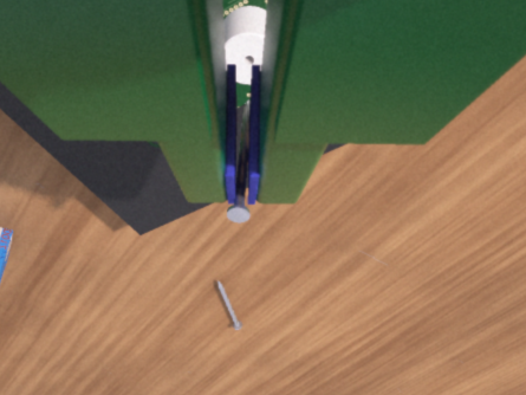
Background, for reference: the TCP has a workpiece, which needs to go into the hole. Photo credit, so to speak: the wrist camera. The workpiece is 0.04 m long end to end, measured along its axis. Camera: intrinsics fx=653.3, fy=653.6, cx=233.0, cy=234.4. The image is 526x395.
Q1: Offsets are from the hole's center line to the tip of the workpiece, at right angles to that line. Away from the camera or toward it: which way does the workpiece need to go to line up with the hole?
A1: toward
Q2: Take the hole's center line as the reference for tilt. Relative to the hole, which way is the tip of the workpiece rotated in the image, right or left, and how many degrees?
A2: Right, 3.2 degrees
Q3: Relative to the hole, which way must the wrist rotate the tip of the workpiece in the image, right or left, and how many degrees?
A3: Left, 3.2 degrees
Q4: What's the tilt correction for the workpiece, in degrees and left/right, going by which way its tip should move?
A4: 3.2° left
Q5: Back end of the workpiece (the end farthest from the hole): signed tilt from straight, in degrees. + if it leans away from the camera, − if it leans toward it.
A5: 3.6°
